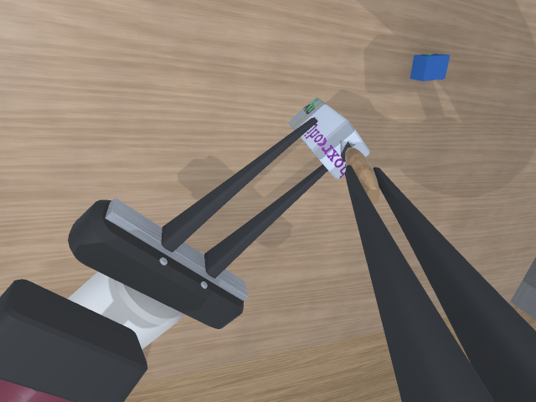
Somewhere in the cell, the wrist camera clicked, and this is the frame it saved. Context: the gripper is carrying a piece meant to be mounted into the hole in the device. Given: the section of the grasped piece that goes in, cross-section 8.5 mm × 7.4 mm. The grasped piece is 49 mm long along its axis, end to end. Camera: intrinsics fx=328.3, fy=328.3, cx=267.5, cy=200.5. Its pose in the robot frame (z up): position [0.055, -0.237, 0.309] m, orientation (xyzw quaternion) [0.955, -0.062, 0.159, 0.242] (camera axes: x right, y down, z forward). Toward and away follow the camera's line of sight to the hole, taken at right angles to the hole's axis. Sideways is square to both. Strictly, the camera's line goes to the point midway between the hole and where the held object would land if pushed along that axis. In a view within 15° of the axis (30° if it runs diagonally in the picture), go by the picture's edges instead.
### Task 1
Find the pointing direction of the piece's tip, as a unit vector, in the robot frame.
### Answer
[0.34, 0.03, -0.94]
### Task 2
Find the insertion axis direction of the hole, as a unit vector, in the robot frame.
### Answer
[0.10, 0.08, -0.99]
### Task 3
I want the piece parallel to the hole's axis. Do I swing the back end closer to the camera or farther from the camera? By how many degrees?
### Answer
Farther, 12°
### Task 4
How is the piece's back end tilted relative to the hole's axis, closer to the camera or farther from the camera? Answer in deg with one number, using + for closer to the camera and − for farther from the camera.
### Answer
12
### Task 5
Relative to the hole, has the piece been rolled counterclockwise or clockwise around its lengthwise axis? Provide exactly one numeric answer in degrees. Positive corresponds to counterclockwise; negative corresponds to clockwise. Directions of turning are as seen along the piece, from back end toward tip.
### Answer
-31
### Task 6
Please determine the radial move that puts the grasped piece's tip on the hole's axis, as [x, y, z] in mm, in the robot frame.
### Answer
[0.0, 0.0, 0.0]
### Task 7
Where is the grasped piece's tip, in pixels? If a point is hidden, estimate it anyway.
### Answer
[348, 149]
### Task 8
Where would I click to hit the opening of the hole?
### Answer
[345, 147]
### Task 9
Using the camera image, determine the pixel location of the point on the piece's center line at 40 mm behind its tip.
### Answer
[367, 185]
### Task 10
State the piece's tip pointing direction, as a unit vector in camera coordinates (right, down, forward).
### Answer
[0.01, -0.51, 0.86]
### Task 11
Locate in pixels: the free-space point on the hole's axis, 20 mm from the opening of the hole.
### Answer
[363, 163]
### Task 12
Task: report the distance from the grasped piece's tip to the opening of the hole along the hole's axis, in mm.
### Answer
2.9 mm
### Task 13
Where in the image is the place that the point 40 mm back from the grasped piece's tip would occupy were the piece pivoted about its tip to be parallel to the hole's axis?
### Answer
[388, 186]
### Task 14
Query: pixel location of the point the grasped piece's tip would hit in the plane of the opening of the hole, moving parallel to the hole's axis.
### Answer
[345, 147]
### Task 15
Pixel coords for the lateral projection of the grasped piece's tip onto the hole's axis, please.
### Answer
[348, 149]
